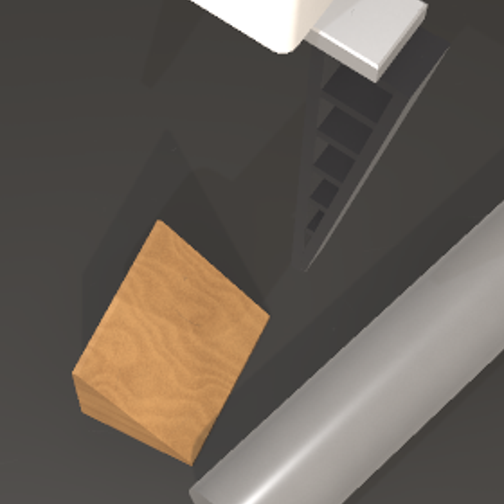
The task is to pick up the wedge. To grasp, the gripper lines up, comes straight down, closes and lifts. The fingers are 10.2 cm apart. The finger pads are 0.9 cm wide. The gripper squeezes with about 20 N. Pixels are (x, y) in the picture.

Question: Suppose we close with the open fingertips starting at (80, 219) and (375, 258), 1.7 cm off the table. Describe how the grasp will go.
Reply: The fingers miss it, and close on air.
